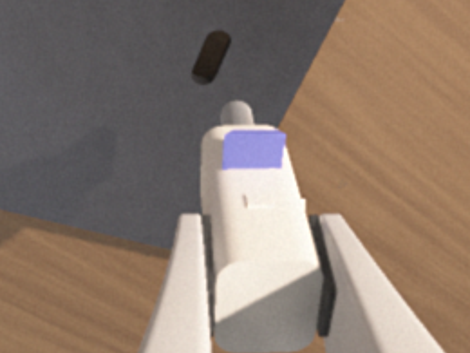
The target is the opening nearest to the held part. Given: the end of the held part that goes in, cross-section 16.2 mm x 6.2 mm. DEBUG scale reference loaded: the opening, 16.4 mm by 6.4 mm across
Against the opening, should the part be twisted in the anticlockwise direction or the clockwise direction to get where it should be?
clockwise
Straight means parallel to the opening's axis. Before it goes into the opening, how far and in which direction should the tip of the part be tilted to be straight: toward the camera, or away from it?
3.2° toward the camera
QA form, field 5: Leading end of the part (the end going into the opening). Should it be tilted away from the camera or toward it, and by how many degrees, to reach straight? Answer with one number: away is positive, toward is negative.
-3.2°
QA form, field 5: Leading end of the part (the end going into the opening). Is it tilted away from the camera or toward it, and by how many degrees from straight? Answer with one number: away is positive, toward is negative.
3.2°
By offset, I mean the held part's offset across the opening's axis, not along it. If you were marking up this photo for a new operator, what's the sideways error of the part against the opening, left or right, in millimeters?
Right, 3.3 mm
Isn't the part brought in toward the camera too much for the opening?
No
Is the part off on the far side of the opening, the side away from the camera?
Yes
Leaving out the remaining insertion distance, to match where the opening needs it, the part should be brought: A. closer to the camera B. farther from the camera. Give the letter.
A
